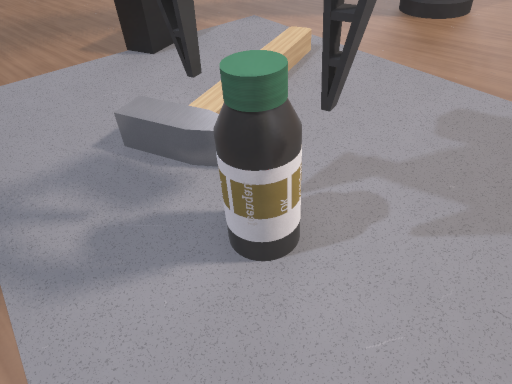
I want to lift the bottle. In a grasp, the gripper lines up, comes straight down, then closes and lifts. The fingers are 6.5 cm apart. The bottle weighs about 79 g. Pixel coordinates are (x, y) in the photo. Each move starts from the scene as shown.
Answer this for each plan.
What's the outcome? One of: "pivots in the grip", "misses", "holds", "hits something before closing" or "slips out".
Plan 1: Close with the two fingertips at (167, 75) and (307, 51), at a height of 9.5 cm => slips out
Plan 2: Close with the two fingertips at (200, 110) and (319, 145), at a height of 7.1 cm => holds
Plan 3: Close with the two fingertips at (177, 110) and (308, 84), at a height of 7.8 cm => slips out
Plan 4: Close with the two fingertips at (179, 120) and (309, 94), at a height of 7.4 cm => slips out
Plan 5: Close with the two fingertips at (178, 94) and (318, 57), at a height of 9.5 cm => holds
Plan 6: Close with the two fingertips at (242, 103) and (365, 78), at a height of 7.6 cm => hits something before closing
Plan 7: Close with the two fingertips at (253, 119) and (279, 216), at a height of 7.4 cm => hits something before closing
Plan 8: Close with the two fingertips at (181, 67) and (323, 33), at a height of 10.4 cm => misses
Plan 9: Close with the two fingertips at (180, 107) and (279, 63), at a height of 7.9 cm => misses
